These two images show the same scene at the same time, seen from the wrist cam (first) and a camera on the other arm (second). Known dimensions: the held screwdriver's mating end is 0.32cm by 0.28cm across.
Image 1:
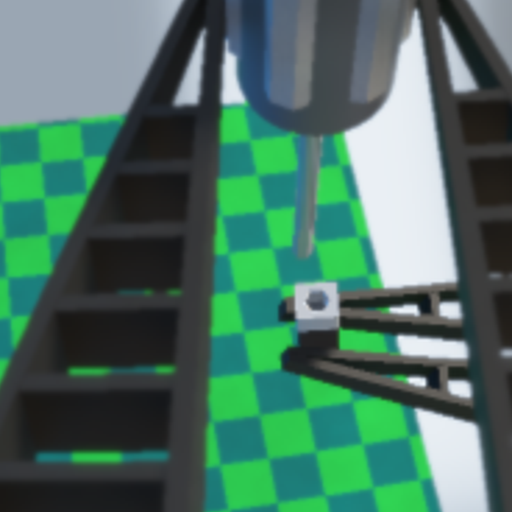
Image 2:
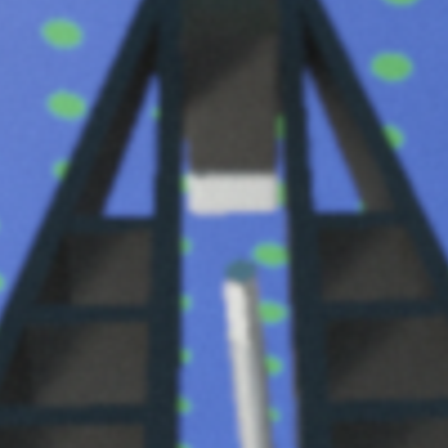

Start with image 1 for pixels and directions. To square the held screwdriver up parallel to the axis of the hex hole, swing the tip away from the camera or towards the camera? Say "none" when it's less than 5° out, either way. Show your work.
Tip at (302, 251)
50 mm back along its center line: (315, 75)
If it were straight, that would be at (289, 61)
The difference has a component of 14.6 px towards the camera
At about 6.37 px/mm, that's 14.6 / 6.37 = 2.3 mm
Its rear end leans asin(2.3 / 50) = 3° that way, so its tip points away from the camera
So: none

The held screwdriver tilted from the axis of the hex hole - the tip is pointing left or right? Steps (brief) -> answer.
Tip at (302, 251)
50 mm back along its center line: (315, 75)
If it were straight, that would be at (289, 61)
The difference has a component of 25.3 px right
At about 7.89 px/mm, that's 25.3 / 7.89 = 3.2 mm
Its rear end leans asin(3.2 / 50) = 4° that way, so its tip points left
So: left

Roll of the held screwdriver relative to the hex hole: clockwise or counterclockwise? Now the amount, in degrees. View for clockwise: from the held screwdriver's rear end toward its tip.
Hard to tell from this view: probably between 24° clockwise and 7° counterclockwise. I'd look again from closer, or from another side.

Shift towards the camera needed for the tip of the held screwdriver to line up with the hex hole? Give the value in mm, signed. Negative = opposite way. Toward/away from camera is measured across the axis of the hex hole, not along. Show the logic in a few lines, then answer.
Image 1: tip at (302, 251), hex hole at (316, 300)
Image 2: tip at (240, 271), hex hole at (233, 171)
Let g be the gap along the axis, d the offset away from image 1's camera, and s the offset to the right in image 1
s ≈ -1.8 mm
In image 1 it looks 7.9 mm out along the axis: 0.45 g + 0.89 d + 0.01 s = 7.9
In image 2 it looks 8.5 mm out along the axis: 0.54 g + 0.84 s = 8.5
Solving: g = 18.5 mm, d = -0.5 mm
So: -0.5

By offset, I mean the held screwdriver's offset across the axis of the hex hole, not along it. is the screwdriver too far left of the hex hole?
yes
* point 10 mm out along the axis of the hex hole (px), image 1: (314, 273)
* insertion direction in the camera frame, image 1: [0.03, 0.63, 0.77]
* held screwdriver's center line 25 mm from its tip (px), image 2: (254, 415)
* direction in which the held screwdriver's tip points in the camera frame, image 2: [-0.06, -0.61, -0.79]
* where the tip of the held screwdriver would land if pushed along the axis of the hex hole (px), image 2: (239, 151)
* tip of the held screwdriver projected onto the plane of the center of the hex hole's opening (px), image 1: (305, 303)
